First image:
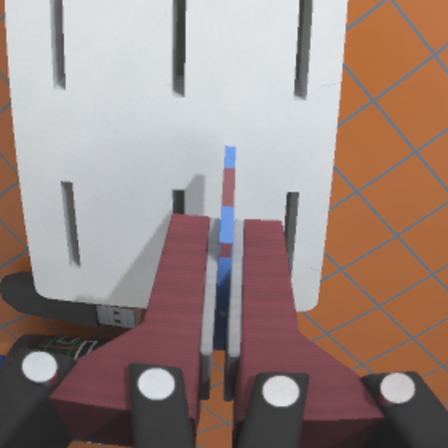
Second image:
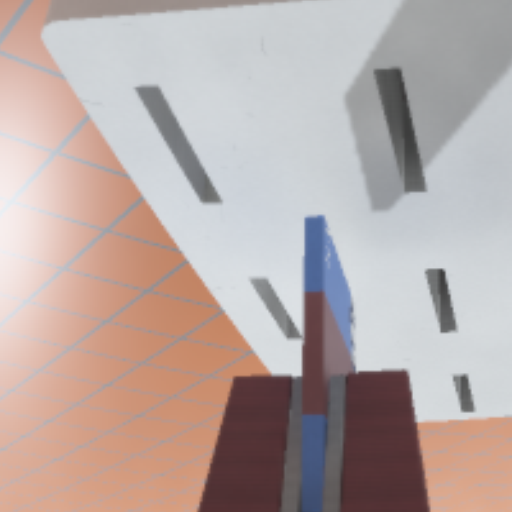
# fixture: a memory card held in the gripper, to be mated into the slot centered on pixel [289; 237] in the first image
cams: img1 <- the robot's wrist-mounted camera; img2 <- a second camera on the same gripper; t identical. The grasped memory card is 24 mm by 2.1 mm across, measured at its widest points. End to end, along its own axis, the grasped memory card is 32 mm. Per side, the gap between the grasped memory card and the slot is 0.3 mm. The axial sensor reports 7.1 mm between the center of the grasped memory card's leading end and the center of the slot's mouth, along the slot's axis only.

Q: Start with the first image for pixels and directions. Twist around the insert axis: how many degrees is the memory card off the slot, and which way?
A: 2°, clockwise
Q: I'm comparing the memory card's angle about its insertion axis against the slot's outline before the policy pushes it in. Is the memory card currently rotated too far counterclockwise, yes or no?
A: No.
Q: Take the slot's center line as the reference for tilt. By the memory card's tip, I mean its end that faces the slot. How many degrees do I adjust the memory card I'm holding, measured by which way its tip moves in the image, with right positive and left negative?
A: -2°
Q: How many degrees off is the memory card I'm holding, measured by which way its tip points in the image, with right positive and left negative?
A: 2°
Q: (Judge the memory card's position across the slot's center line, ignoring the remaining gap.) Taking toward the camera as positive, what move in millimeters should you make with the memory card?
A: -16.8 mm
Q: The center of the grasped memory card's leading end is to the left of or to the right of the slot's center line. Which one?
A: left
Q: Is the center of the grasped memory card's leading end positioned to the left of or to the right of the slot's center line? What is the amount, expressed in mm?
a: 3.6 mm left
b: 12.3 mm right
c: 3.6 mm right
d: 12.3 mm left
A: d
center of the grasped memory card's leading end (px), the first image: (227, 197)
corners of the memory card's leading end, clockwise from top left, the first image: (225, 145), (236, 146), (228, 244), (218, 243)
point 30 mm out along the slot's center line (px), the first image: (304, 327)
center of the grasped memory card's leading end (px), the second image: (331, 262)
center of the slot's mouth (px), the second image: (181, 150)
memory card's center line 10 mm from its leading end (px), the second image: (331, 341)
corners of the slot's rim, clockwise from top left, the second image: (133, 86), (158, 85), (223, 202), (202, 203)
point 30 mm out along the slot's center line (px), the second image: (149, 411)
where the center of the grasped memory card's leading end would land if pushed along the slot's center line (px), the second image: (333, 209)
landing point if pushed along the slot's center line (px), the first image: (226, 179)
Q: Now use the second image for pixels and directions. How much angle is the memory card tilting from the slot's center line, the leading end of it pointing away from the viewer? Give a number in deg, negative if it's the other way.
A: 0
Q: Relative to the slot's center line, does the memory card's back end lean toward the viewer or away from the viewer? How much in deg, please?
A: 0°
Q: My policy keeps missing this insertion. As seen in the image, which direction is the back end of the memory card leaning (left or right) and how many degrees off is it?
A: Right, 2 degrees
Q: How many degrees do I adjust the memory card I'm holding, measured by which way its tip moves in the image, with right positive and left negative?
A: 2°
